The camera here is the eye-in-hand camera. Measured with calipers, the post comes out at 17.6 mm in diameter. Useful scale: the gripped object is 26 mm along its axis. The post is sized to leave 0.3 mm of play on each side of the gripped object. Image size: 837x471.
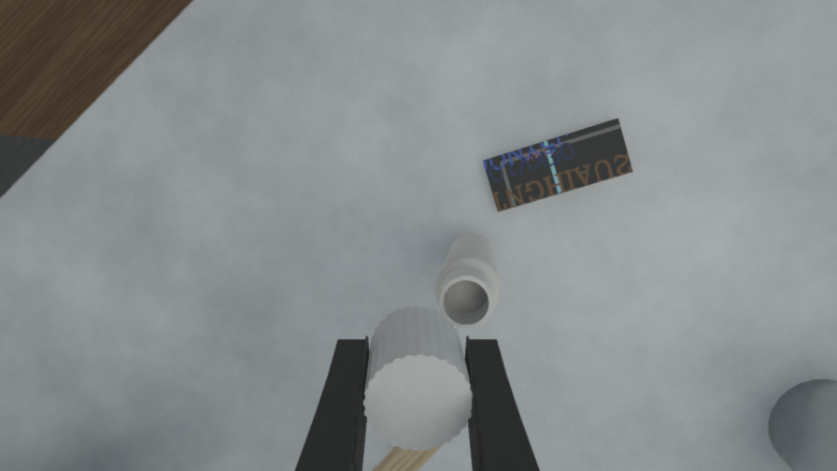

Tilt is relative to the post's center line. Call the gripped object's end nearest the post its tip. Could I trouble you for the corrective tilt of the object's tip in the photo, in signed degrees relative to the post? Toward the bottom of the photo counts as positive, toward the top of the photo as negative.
+9°
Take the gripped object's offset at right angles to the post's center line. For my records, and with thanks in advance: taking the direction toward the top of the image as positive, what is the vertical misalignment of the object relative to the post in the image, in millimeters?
-5.6 mm
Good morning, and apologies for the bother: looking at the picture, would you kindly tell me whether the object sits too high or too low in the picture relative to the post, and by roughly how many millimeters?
Too low, by 5.6 mm
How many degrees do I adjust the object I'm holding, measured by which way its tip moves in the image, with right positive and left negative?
9°
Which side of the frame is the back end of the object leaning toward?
Right
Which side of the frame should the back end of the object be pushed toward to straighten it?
Left
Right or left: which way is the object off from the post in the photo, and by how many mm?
Left, 12.4 mm
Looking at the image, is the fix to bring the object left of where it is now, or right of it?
The fix is to bring it right.
